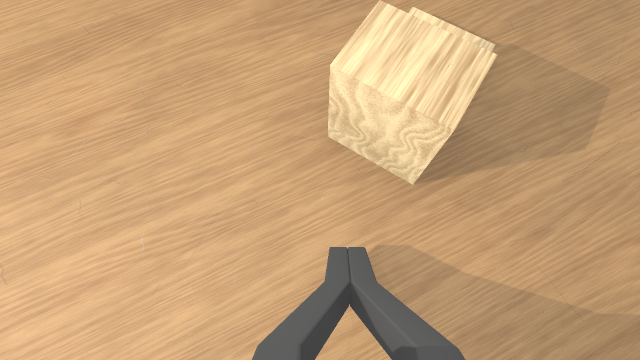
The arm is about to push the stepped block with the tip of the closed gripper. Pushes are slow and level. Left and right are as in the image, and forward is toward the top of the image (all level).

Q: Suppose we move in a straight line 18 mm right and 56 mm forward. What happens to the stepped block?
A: It slides along with almost no turn.
